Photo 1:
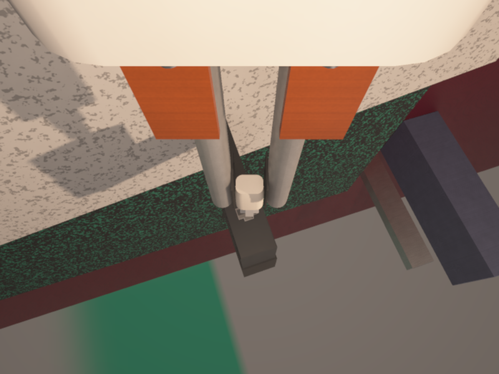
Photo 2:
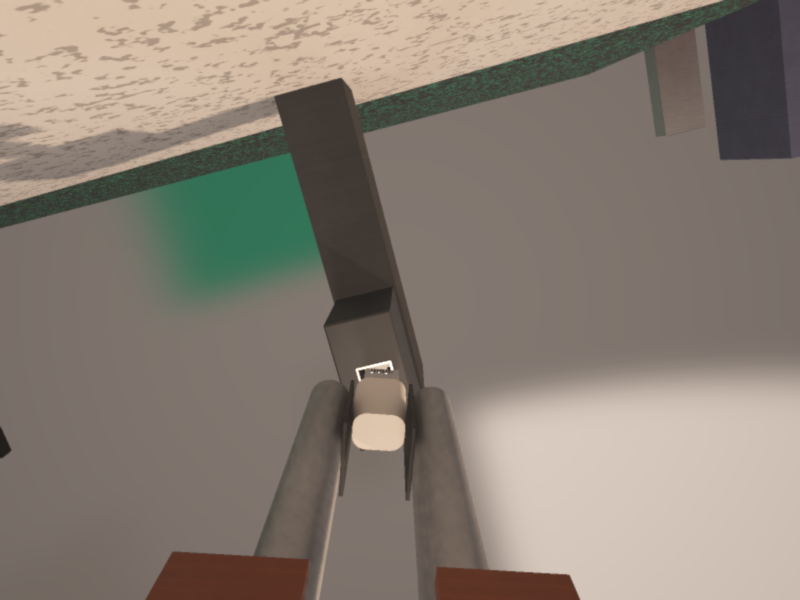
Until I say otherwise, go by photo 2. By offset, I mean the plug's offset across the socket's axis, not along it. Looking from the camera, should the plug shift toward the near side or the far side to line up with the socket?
Far side
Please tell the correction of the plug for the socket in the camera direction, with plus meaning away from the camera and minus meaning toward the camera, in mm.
+0.8 mm
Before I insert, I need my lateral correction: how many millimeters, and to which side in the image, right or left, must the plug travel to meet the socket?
2.0 mm, left
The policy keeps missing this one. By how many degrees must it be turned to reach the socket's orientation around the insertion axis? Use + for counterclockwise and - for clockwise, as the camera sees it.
19°
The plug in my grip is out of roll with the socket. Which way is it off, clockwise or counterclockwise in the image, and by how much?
Clockwise, by 19°.
